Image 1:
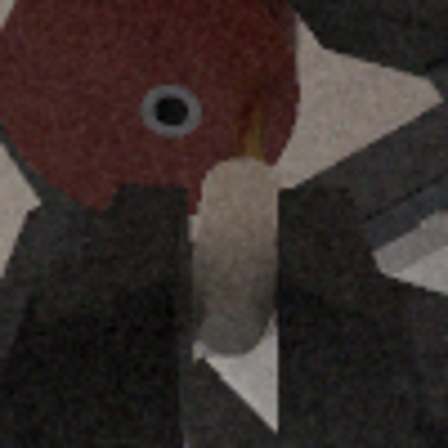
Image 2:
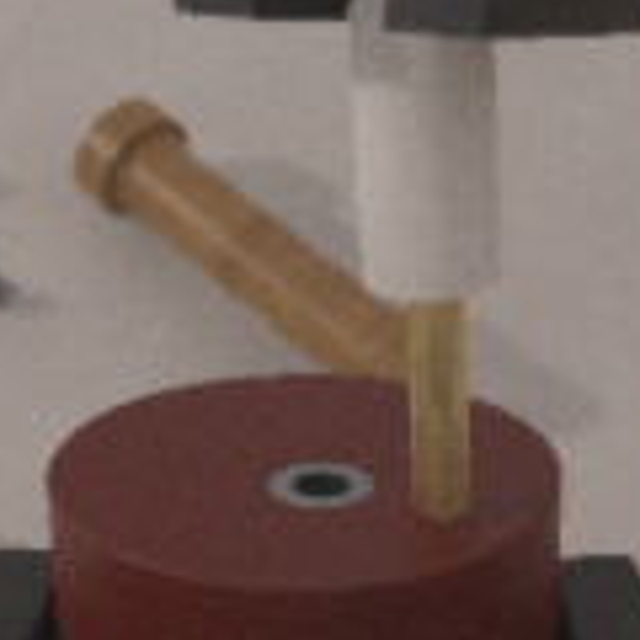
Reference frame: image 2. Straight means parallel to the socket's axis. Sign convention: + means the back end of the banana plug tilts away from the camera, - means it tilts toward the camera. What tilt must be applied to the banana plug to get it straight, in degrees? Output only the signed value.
+2
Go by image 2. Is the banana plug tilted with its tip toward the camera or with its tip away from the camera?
It's tilted 2° with its tip away from the camera.
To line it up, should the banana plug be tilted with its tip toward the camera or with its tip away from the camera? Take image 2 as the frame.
Tilt it 2° with its tip toward the camera.
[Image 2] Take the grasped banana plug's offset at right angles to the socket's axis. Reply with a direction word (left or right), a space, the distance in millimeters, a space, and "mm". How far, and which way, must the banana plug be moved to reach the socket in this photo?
left 8.8 mm
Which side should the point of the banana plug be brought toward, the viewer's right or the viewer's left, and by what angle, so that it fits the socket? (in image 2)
The viewer's left, 3°
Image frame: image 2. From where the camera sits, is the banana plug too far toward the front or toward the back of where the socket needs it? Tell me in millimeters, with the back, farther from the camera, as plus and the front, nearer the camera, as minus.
-5.2 mm
